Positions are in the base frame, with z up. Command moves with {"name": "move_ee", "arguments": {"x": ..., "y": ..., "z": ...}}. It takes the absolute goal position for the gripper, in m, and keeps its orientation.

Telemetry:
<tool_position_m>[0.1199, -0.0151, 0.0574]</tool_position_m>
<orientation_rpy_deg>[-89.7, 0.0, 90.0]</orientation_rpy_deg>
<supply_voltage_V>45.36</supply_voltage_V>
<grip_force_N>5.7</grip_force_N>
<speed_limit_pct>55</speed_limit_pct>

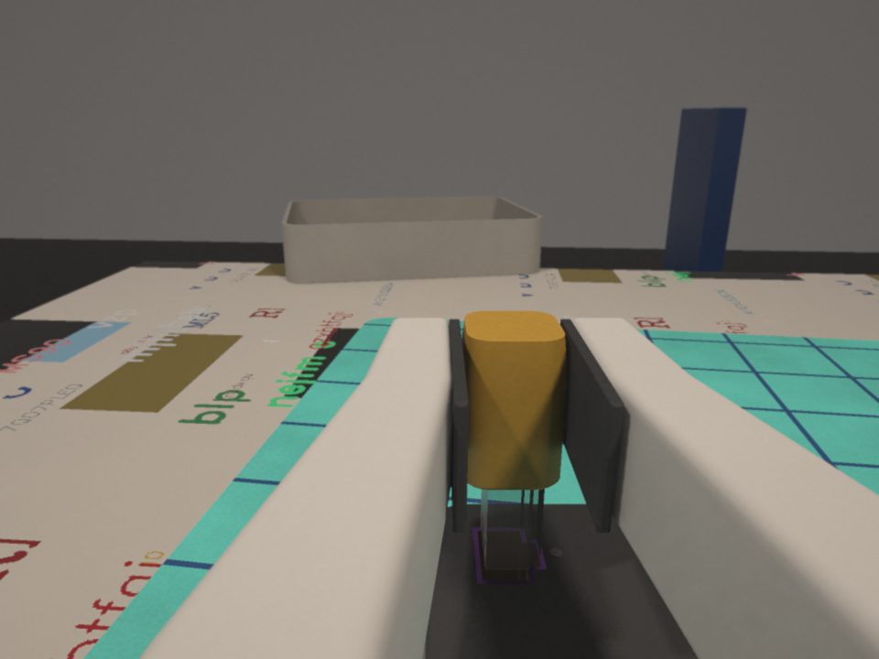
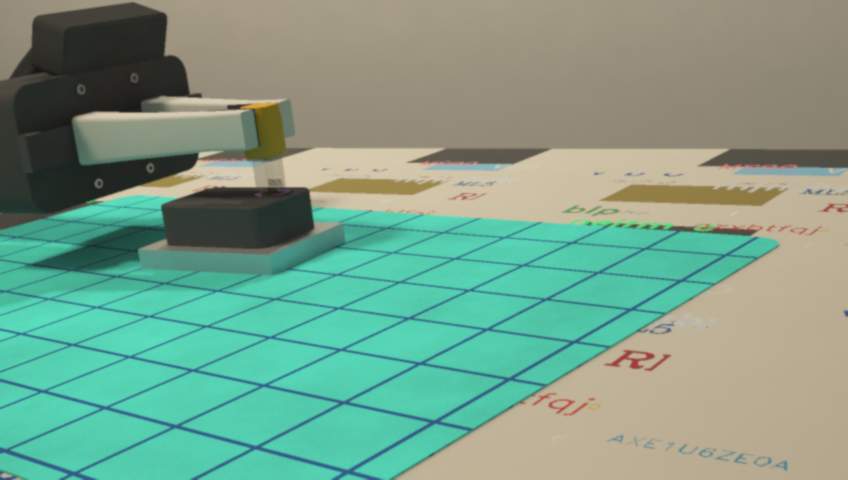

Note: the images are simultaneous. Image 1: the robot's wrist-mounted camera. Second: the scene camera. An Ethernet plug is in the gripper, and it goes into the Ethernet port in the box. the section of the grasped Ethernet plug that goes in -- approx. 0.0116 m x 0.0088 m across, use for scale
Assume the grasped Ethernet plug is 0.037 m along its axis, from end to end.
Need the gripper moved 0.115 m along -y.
{"name": "move_ee", "arguments": {"x": 0.1199, "y": -0.1301, "z": 0.0574}}
